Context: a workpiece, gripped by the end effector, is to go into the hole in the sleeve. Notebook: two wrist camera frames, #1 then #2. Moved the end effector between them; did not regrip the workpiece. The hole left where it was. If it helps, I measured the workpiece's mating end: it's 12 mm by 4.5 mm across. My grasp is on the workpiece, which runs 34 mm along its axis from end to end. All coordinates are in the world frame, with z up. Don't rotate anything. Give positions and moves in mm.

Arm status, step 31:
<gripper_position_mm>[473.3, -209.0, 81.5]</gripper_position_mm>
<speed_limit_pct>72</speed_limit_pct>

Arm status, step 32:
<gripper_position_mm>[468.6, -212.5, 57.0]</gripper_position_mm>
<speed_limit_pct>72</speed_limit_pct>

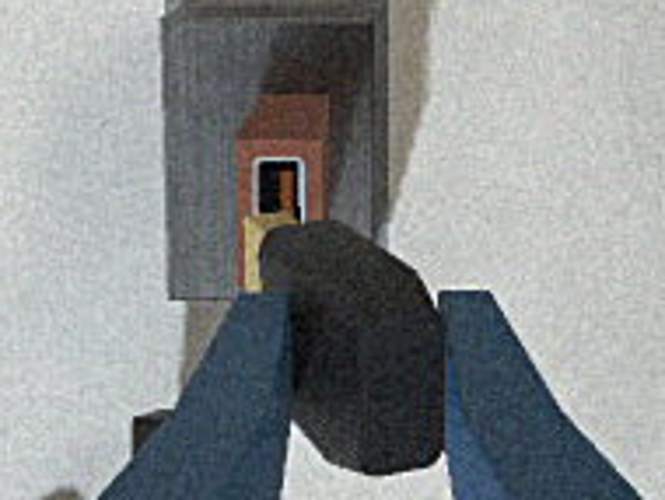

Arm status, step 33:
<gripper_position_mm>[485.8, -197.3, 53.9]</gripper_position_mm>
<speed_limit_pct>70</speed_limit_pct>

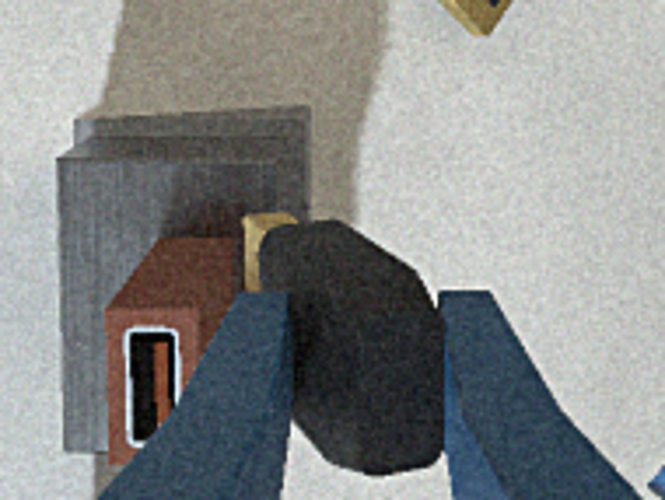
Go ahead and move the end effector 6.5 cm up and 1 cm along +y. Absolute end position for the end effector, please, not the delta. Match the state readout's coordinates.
[485.8, -187.3, 118.9]
